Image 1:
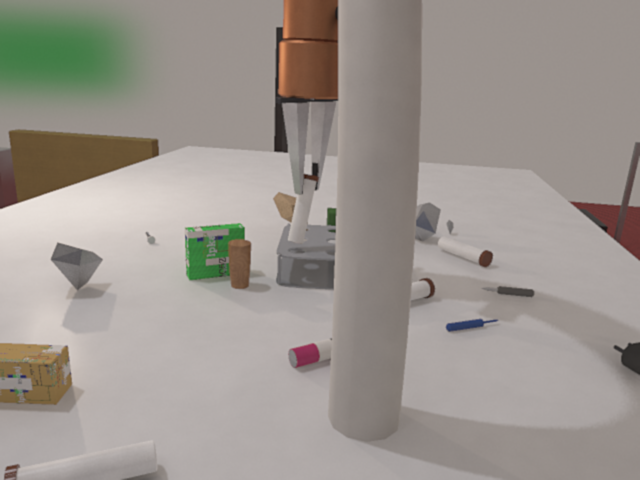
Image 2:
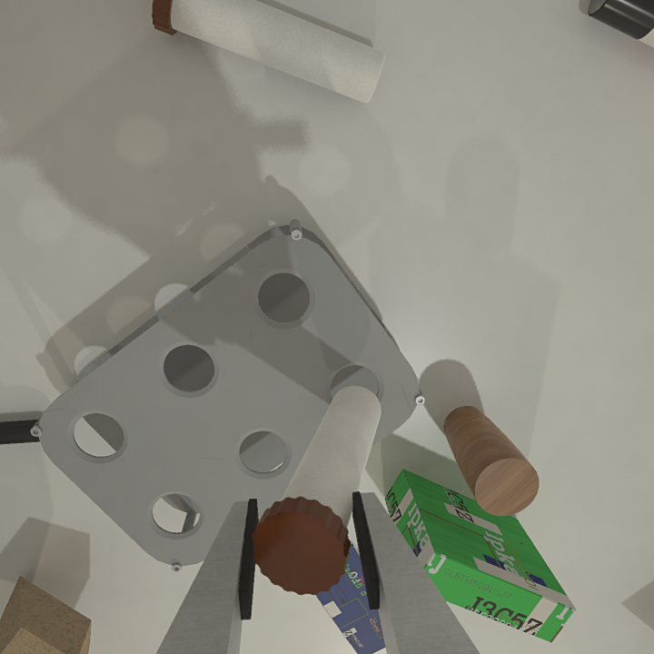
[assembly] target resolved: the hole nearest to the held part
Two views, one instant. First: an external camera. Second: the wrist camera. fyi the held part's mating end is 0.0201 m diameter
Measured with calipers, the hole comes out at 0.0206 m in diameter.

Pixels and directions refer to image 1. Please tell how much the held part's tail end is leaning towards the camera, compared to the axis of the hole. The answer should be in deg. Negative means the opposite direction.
-13
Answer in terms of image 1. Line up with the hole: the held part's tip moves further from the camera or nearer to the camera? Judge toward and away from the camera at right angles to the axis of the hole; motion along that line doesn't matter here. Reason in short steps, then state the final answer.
Image 1: tip at [295, 242], hole at [297, 250]
Image 2: tip at [356, 407], hole at [355, 389]
Let g be the gap along the axis, d the offset away from image 1's camera, and s the offset to the right in image 1
s ≈ -2.6 mm
In image 1 it looks 10.4 mm out along the axis: 0.94 g + 0.33 d = 10.4
In image 2 it looks -1.5 mm across the axis (right is positive): -0.92 d - 0.4 s = -1.5
Solving: g = 10.1 mm, d = 2.8 mm
Final answer: nearer
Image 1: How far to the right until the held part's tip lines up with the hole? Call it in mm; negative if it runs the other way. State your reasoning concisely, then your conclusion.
Tip at [295, 242], hole at [297, 250]
Gap along the axis ≈ 10.0 mm
Pushed straight in, it lands at [295, 249]
Its miss has a component of 2.1 px to the left
Scale that way ≈ 0.78 px/mm
Offset = 2.1 / 0.78 = 2.7 mm
Final answer: 2.7
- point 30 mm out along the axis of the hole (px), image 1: [297, 228]
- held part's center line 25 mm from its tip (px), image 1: [299, 223]
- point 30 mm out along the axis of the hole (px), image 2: [364, 421]
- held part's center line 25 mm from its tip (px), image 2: [344, 437]
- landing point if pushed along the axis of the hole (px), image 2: [353, 397]
